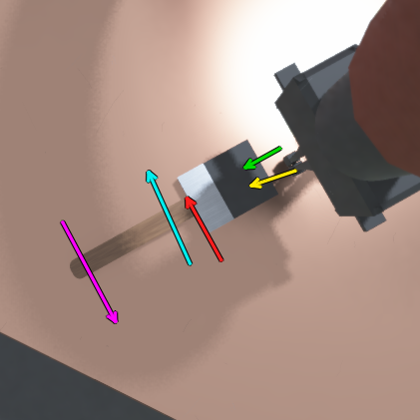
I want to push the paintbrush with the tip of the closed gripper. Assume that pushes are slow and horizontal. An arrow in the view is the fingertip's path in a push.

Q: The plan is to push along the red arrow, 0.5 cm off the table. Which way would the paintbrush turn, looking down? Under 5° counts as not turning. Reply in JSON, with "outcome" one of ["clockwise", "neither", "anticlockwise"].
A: {"outcome": "neither"}
